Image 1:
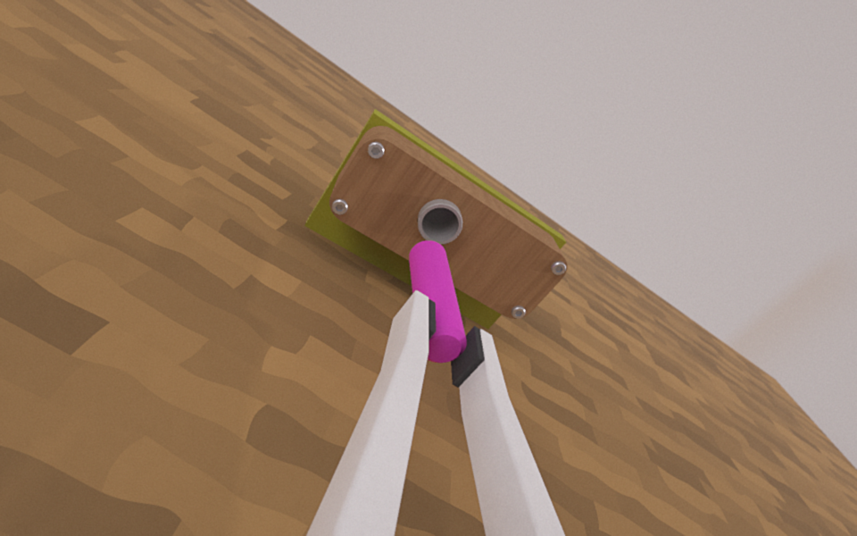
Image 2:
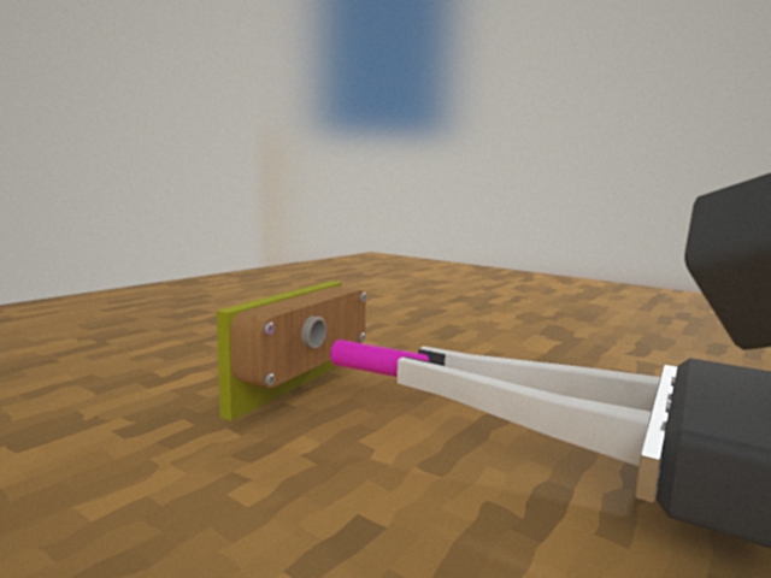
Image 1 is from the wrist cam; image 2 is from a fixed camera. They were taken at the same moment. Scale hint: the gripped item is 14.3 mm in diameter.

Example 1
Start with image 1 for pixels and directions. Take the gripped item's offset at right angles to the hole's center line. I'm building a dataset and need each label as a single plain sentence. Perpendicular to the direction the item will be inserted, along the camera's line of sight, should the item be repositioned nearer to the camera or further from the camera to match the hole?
It should be repositioned nearer to the camera.

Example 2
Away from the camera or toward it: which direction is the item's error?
Away from the camera.

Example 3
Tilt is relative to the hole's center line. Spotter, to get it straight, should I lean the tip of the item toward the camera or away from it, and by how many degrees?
Away from the camera, 3°

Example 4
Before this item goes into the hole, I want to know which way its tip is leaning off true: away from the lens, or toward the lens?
Toward the lens

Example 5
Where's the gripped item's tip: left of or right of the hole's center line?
Left

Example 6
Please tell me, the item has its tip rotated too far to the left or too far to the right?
Too far to the left.

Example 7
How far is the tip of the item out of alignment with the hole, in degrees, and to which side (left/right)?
3 degrees, left
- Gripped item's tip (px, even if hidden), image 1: (427, 254)
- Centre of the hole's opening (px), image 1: (440, 224)
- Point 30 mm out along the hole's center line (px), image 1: (444, 259)
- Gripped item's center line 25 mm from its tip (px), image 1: (433, 290)
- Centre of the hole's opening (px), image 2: (317, 333)
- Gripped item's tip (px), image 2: (334, 352)
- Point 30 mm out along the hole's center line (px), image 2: (362, 341)
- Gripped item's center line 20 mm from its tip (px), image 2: (366, 357)
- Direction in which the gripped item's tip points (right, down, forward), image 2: [-0.91, -0.11, 0.40]
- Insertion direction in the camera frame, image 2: [-0.88, -0.12, 0.47]
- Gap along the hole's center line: 12 mm
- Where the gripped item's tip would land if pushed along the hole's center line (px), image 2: (316, 348)
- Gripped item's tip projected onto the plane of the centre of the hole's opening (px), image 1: (426, 240)
